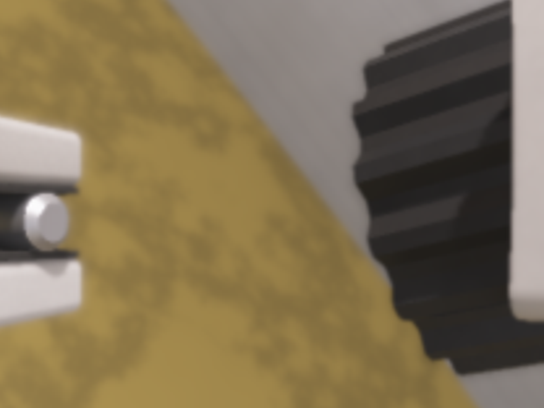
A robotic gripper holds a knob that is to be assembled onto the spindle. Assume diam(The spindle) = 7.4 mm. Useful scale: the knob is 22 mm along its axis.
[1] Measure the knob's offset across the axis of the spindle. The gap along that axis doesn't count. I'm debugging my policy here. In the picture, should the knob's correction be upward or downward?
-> Downward
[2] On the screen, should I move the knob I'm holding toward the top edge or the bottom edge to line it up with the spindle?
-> bottom
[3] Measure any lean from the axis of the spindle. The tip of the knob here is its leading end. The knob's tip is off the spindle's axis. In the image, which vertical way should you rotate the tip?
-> Up
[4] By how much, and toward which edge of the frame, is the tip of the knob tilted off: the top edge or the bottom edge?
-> 12° toward the bottom edge
